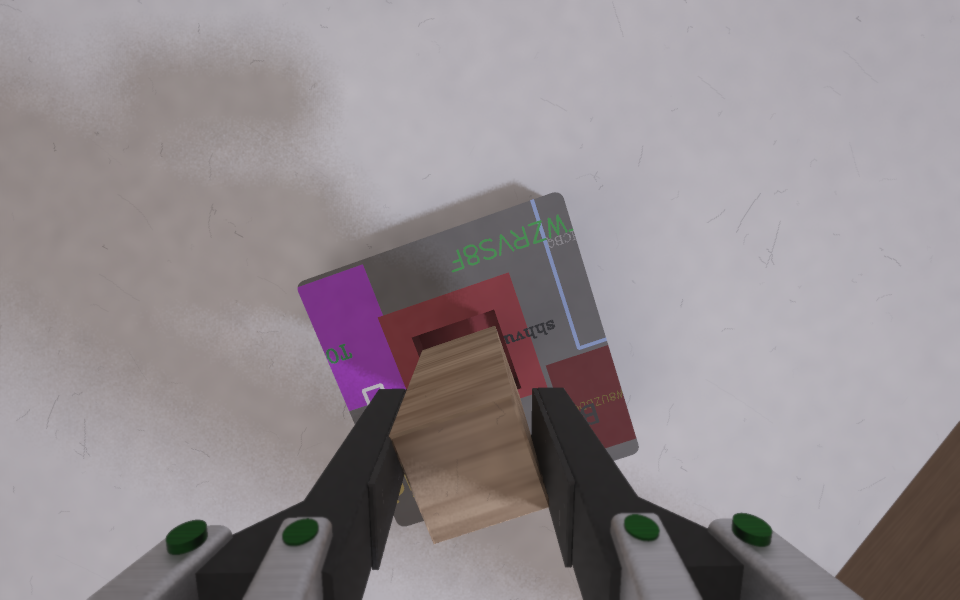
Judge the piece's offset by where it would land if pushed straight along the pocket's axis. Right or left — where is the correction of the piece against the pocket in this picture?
Left

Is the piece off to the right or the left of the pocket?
It's off to the right.

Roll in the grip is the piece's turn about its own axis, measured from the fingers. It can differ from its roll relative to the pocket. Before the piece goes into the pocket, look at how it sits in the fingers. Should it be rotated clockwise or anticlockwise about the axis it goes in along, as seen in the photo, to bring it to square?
It should be rotated clockwise.
